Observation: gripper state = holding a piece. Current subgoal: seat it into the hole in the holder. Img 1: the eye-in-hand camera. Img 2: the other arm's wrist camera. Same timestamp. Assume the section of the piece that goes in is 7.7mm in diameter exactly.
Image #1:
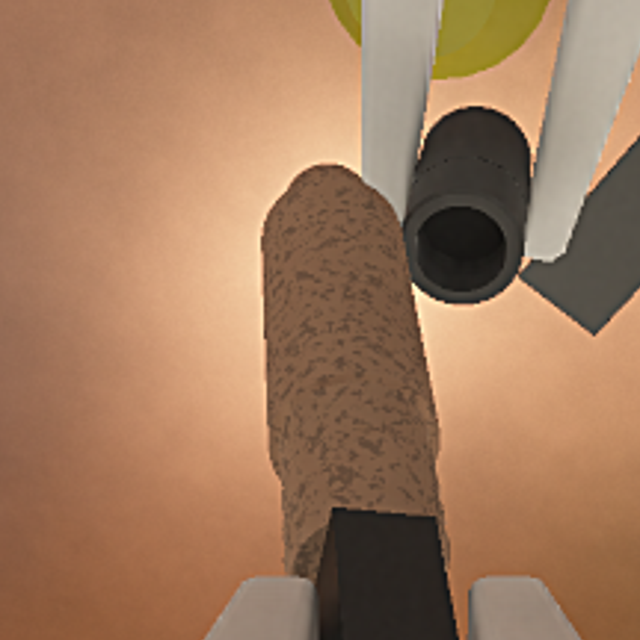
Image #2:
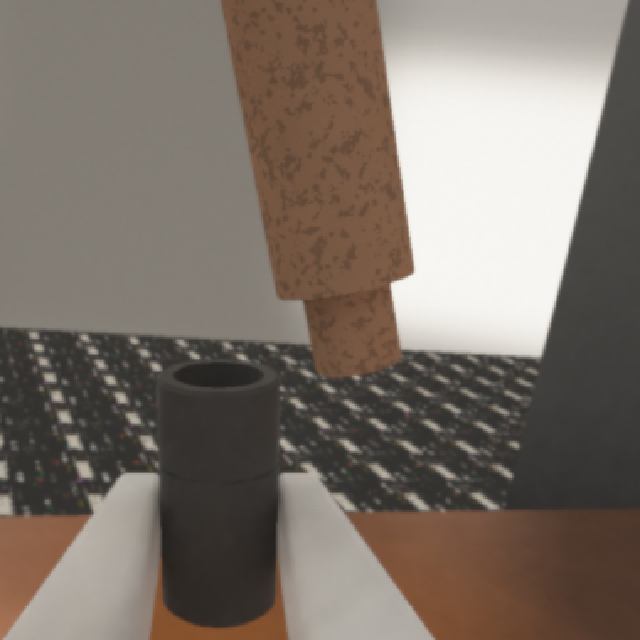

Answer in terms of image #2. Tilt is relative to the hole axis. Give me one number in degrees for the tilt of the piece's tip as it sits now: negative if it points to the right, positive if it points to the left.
-12°
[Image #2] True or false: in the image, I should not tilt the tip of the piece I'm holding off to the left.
False
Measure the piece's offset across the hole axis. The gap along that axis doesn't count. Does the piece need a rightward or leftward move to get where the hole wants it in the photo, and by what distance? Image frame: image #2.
Leftward, 12.7 mm
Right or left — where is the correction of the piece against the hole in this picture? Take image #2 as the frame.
Left
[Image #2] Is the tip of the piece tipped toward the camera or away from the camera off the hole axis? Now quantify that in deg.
Toward, 3°
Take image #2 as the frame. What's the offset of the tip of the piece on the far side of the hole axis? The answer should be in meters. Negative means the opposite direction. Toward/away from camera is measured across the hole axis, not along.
-0.0021
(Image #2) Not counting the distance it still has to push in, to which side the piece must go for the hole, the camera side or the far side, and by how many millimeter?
To the far side, 2.1 mm.
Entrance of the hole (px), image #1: [460, 249]
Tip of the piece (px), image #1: [327, 201]
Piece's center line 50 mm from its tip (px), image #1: [368, 565]
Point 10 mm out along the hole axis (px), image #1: [452, 296]
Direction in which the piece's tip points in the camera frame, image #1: [-0.10, -0.61, 0.79]
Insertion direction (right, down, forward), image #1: [0.10, -0.53, 0.84]
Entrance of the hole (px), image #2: [218, 374]
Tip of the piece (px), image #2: [358, 364]
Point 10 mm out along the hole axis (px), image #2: [218, 267]
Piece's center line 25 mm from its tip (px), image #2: [309, 69]
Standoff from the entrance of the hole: 0.0018 m
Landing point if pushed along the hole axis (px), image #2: [357, 384]
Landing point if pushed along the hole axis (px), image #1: [330, 193]
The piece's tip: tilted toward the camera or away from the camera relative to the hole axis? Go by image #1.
Toward
